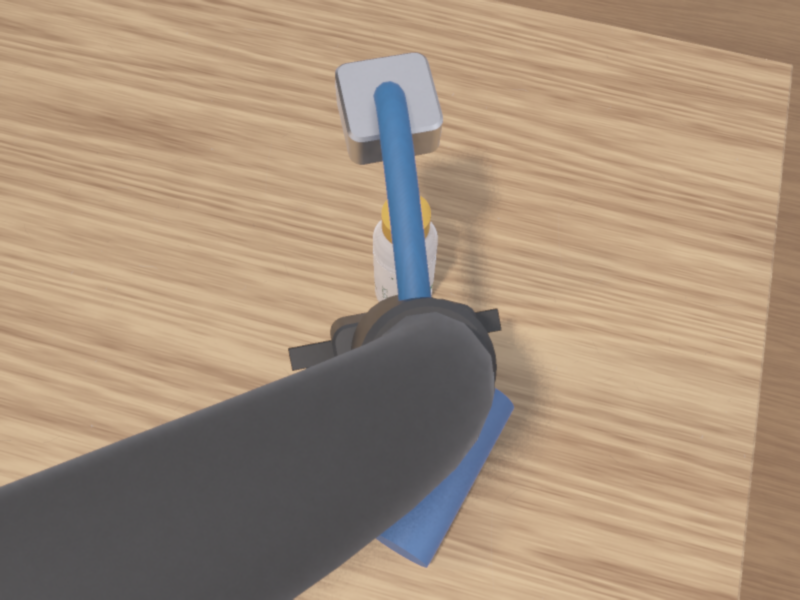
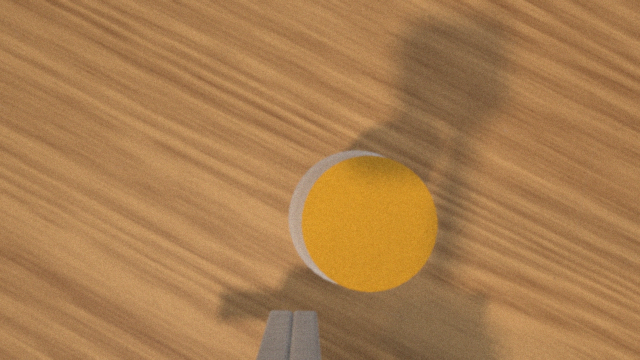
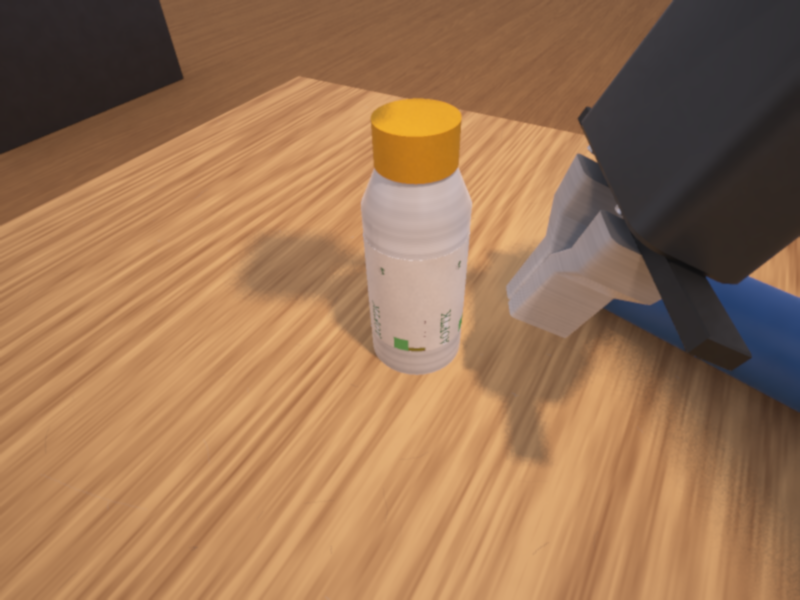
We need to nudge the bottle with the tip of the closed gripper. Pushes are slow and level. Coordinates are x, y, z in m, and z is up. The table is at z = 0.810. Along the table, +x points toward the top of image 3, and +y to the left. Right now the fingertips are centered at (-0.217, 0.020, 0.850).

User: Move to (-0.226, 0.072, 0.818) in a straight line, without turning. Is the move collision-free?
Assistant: No
